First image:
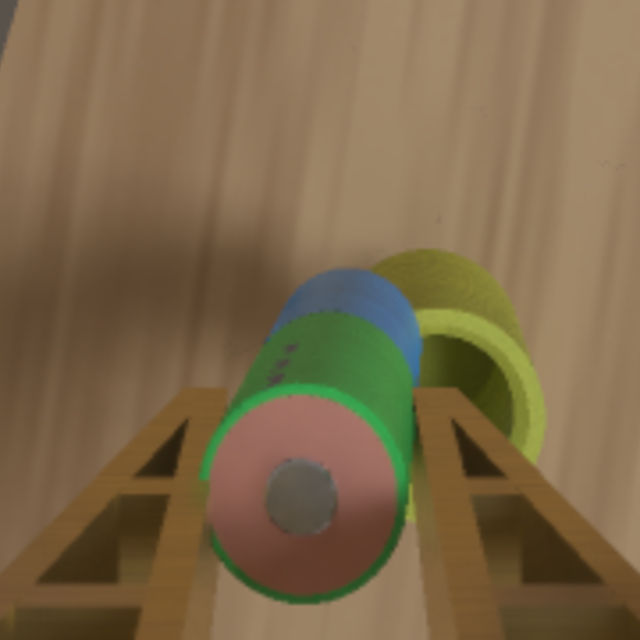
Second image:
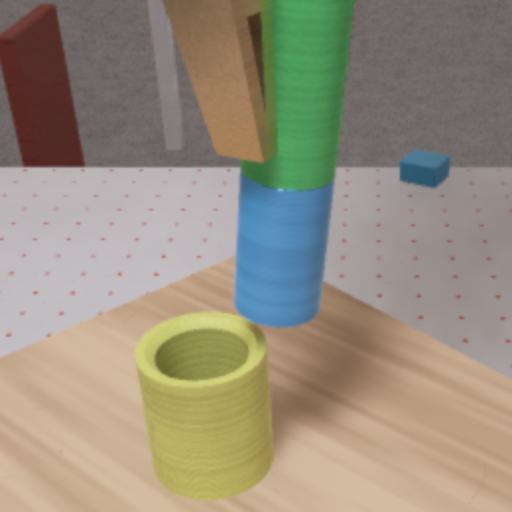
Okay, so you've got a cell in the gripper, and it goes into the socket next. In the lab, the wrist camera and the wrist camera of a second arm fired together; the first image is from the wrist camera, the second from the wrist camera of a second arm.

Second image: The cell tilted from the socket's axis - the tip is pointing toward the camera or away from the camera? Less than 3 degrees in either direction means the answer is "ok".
ok
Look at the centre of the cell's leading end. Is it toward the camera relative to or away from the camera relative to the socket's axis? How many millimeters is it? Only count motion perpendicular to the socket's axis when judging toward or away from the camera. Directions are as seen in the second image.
away, 1.8 mm
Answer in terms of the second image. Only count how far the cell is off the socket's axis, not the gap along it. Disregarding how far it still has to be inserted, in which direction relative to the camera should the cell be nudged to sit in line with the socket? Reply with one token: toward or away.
toward
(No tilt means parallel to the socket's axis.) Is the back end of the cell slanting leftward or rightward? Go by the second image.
It slants rightward.
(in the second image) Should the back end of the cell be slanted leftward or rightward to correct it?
It should be slanted leftward.
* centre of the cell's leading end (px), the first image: (348, 341)
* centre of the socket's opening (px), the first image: (438, 416)
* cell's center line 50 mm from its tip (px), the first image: (316, 447)
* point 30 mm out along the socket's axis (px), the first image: (452, 511)
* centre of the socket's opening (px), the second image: (201, 347)
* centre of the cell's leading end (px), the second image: (276, 304)
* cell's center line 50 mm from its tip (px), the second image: (296, 68)
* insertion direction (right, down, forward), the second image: [0.02, 0.83, 0.56]
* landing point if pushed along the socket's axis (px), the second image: (278, 335)
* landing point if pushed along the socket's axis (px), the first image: (348, 323)
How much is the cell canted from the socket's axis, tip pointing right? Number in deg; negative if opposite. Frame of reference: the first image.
2.9
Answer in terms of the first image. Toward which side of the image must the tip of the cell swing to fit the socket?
Left
